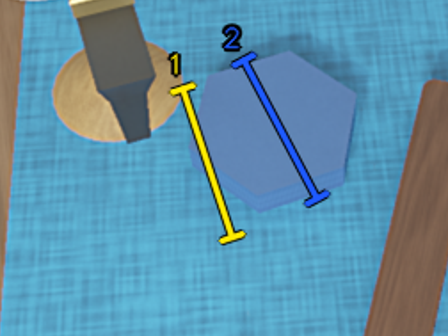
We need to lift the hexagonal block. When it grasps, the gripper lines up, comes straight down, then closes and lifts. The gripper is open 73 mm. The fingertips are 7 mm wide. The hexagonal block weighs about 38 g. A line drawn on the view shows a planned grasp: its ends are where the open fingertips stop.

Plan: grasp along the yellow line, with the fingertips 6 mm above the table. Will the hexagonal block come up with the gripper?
No
